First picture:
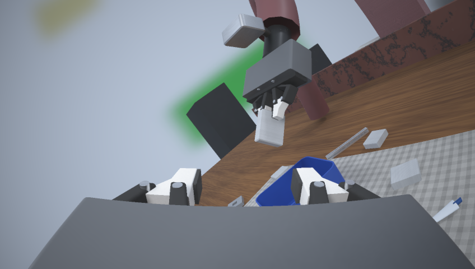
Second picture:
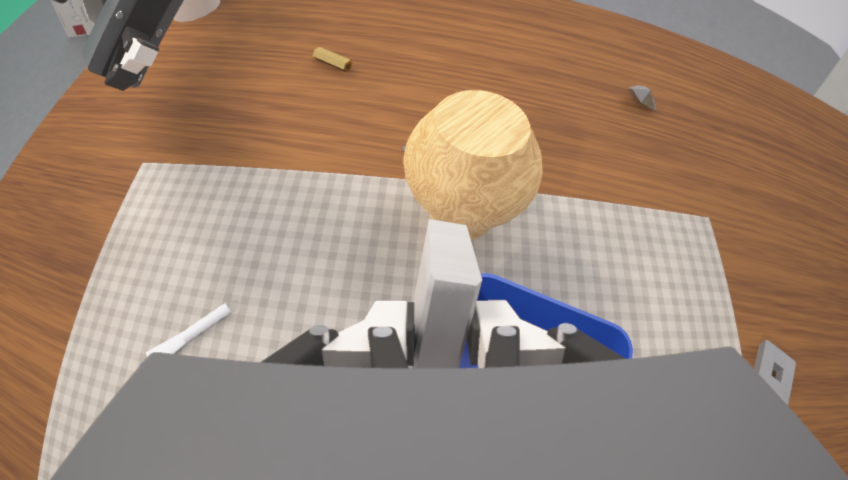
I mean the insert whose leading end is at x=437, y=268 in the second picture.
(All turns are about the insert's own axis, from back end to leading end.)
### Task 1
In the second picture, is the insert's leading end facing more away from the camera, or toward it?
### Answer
Away

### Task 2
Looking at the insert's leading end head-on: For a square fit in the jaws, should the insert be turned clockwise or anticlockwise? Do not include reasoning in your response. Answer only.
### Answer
Clockwise
